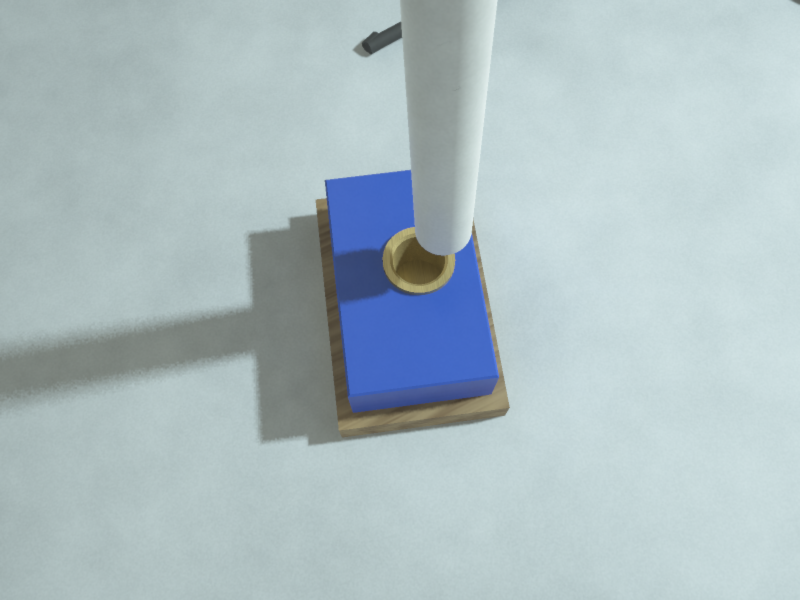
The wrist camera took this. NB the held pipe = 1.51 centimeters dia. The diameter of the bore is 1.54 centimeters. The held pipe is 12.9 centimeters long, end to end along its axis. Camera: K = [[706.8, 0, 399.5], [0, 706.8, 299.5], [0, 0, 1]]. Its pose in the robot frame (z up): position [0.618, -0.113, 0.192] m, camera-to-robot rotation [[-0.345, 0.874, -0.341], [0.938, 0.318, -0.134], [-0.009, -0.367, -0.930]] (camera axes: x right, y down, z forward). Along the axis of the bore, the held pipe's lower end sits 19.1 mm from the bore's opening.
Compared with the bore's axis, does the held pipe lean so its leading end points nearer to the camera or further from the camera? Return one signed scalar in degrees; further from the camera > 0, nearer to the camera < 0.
2
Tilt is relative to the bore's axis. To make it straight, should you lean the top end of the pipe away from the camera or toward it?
away
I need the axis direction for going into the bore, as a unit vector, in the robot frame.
[0.00, 0.00, -1.00]
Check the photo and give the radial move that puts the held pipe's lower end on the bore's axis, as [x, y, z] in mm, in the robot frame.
[2.0, -5.9, 0.0]
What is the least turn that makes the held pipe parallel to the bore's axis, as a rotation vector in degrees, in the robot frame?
[-1, -3, 0]
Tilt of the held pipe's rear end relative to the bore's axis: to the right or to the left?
left
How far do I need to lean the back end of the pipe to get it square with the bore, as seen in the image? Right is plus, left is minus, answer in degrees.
2°
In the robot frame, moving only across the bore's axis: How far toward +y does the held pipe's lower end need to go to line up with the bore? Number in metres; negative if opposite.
-0.006
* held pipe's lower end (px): x=443, y=229
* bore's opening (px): x=418, y=259
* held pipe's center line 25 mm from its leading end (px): x=444, y=183
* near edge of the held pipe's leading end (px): x=441, y=255
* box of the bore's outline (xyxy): [392, 235, 445, 283]
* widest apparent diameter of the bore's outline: 52 px
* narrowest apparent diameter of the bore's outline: 47 px
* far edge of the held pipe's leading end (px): x=444, y=203
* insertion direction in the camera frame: [0.01, 0.37, 0.93]
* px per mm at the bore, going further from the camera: 3.1
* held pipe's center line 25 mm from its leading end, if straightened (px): x=448, y=180
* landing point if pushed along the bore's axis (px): x=440, y=259
